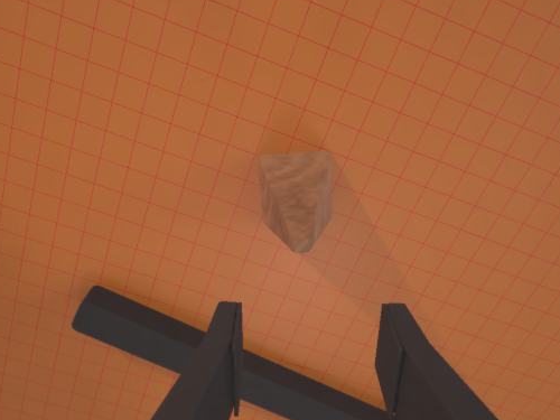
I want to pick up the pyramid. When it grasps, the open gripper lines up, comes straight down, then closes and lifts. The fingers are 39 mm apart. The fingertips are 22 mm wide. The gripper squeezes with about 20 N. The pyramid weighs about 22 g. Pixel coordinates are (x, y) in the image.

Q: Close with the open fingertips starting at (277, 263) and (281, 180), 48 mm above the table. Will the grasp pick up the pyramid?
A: Yes
